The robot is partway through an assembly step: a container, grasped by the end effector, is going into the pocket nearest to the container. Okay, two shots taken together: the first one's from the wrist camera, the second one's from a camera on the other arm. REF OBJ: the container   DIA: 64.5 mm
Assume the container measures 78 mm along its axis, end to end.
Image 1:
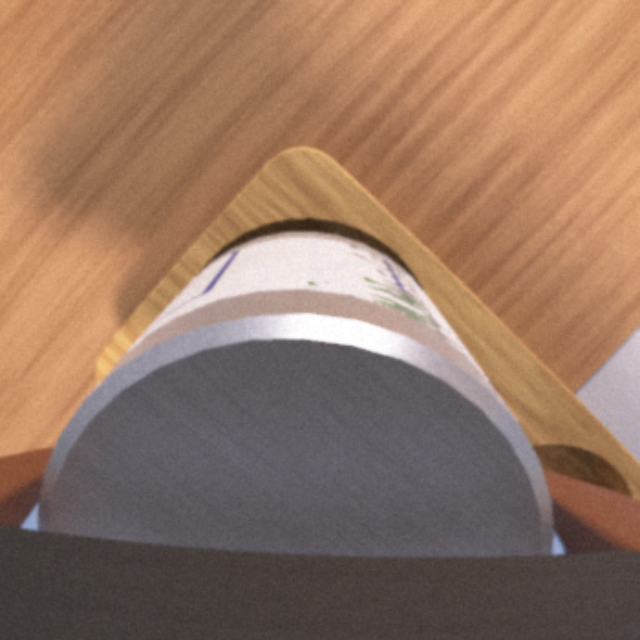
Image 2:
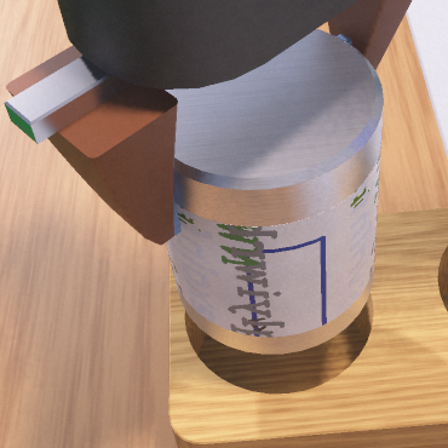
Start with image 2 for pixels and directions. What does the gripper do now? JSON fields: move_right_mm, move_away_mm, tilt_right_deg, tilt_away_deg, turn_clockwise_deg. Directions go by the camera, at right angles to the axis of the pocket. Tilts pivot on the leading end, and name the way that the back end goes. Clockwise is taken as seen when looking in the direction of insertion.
{"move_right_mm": 0.2, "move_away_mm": 0.2, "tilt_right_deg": 0, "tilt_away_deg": 0, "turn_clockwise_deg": 0}
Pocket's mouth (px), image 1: [306, 348]
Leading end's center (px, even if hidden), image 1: [303, 376]
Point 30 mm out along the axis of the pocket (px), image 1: [304, 388]
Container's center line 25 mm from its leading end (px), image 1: [301, 417]
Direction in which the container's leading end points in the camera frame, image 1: [-0.02, -0.20, 0.98]
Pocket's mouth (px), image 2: [278, 308]
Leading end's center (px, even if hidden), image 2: [274, 271]
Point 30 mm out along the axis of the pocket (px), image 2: [273, 256]
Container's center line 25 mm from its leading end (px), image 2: [269, 223]
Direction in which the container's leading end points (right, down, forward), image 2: [0.09, 0.67, 0.73]
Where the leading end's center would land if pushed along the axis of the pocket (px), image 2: [277, 308]
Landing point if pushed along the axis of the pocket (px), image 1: [305, 348]
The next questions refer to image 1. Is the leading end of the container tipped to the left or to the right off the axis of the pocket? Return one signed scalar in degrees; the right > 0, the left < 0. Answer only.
0
